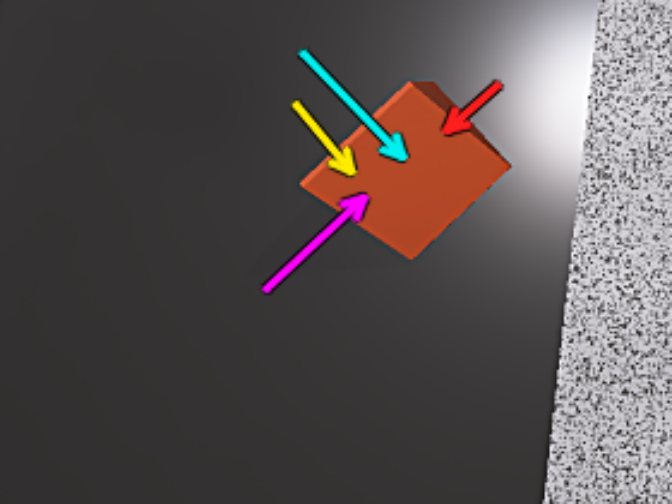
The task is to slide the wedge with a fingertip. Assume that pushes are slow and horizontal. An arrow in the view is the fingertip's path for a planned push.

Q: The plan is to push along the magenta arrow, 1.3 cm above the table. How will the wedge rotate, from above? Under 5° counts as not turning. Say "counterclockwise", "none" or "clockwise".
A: none
